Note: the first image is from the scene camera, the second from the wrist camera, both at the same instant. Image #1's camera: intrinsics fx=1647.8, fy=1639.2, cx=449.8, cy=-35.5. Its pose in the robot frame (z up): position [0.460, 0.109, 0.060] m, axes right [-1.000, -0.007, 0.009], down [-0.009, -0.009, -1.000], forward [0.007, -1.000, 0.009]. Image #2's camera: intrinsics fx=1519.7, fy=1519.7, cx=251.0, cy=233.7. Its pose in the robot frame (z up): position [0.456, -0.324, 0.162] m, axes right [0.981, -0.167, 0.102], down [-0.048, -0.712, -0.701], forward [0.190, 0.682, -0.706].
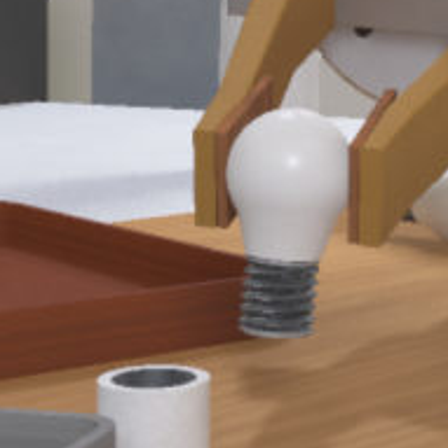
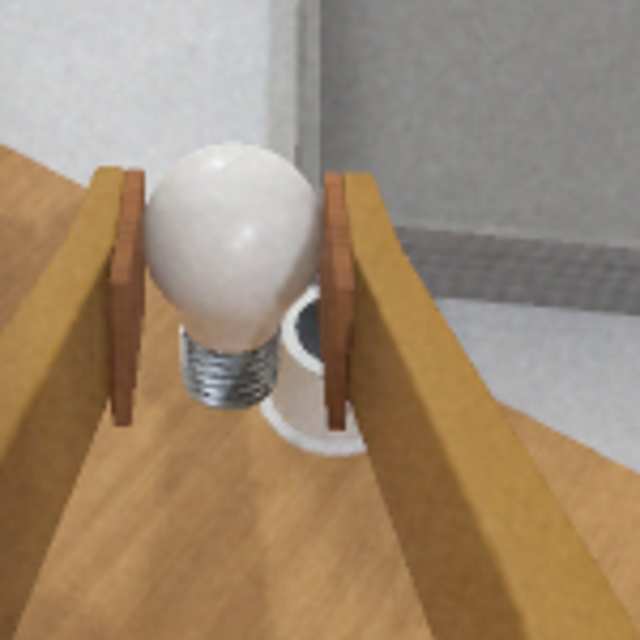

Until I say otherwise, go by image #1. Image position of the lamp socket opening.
(153, 378)
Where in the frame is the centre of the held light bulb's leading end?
(276, 331)
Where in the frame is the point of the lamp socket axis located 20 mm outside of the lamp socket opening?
(155, 263)
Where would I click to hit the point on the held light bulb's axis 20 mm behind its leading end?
(286, 221)
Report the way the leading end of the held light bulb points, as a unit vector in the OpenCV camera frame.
[-0.09, 1.00, -0.03]
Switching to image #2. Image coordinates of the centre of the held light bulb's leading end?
(230, 374)
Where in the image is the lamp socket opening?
(343, 331)
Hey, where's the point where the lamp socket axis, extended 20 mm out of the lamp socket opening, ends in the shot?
(363, 239)
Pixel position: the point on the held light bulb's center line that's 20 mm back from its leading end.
(232, 282)
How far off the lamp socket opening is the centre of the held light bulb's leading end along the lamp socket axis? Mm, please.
6 mm
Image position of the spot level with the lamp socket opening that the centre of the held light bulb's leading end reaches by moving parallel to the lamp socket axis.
(226, 400)
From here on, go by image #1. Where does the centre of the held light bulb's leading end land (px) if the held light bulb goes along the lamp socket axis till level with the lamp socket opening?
(275, 363)
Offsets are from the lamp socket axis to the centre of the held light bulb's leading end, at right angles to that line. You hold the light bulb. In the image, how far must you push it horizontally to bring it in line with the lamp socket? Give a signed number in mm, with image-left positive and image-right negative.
+21 mm
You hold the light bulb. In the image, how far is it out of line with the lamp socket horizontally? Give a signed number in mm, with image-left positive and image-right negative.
-21 mm
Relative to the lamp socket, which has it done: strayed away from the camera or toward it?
away
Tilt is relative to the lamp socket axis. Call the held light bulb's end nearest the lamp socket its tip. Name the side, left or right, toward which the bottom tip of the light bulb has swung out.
left
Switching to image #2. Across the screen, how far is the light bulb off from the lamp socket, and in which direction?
15 mm to the left
